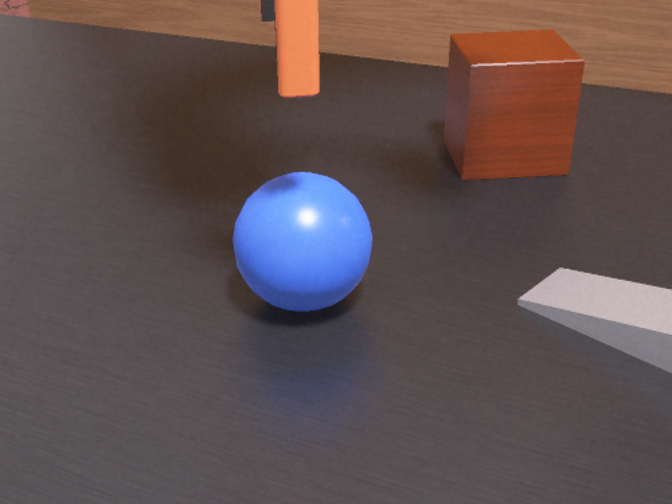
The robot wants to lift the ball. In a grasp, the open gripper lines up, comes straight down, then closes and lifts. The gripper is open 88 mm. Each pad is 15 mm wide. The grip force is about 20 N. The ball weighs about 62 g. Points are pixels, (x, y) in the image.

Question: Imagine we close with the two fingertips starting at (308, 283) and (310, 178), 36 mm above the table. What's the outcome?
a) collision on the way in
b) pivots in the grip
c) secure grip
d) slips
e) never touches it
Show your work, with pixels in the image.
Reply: Way in: clear.
The fingers overlap it by 22 mm from their tips.
Width at the pads: 55 mm
Once gripped, the pads press on it about 10° from head-on.
Weight: about 62 g
Center of mass: (302, 242), 3 mm horizontally from the middle of where it's gripped
The pads can hold that.
Answer: c
